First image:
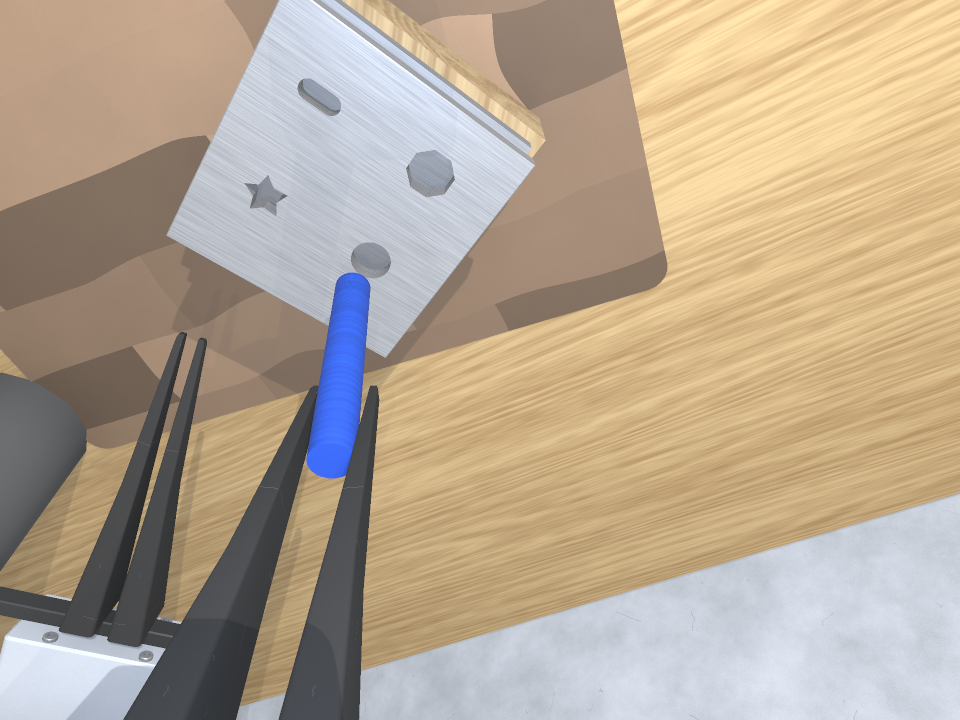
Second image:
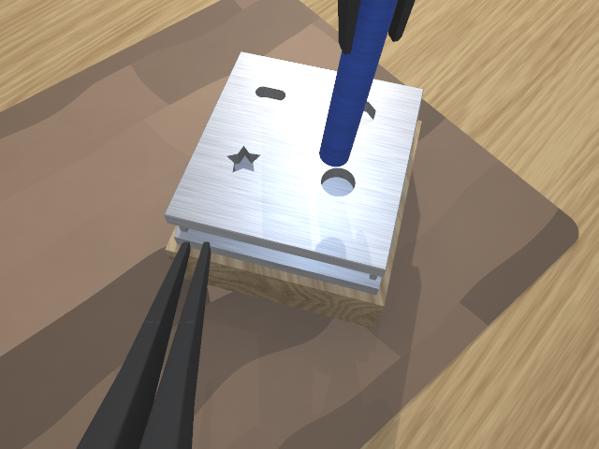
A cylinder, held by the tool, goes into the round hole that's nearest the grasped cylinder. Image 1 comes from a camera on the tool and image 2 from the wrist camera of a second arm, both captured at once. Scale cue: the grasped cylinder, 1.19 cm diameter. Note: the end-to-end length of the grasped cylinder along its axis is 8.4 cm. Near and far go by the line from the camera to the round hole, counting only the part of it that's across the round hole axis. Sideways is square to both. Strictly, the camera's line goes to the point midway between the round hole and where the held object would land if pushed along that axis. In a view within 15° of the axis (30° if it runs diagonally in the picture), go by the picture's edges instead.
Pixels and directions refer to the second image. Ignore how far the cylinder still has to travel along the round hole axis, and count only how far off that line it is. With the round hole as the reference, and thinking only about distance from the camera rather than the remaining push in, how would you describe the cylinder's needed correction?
Further from the camera
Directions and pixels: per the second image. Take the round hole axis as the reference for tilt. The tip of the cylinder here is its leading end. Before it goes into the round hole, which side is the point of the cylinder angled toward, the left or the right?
It's angled toward the left.
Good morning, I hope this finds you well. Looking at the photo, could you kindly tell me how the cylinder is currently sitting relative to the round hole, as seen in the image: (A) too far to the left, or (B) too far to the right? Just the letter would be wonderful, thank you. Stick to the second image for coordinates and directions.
A
